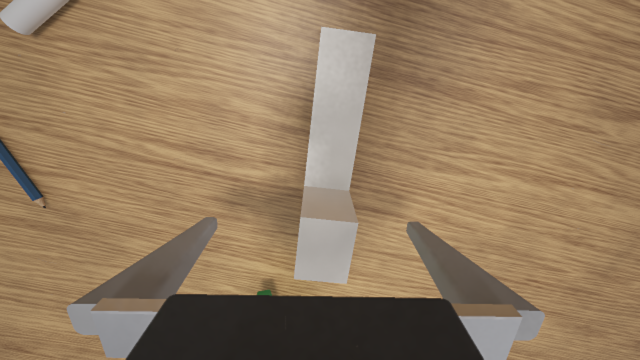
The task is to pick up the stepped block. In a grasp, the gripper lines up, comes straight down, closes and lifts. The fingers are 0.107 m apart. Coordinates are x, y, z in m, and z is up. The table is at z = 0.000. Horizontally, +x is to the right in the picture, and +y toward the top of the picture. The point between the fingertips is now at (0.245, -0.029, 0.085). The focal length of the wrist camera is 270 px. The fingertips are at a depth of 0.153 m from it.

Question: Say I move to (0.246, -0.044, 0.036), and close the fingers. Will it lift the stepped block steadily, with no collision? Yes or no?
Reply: Yes

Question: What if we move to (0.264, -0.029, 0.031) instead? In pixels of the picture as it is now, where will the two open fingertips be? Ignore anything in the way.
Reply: (268, 186) and (409, 189)

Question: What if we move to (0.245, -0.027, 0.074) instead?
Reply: (223, 210) and (401, 214)

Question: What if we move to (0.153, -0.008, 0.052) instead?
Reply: (87, 170) and (254, 174)

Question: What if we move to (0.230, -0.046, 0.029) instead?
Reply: (226, 206) and (363, 209)

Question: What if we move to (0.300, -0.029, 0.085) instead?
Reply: (315, 222) and (502, 226)

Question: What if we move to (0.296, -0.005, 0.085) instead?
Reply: (308, 183) and (506, 188)

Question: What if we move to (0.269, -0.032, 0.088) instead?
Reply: (260, 230) and (450, 234)

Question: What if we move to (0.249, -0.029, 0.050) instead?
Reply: (240, 196) and (396, 200)
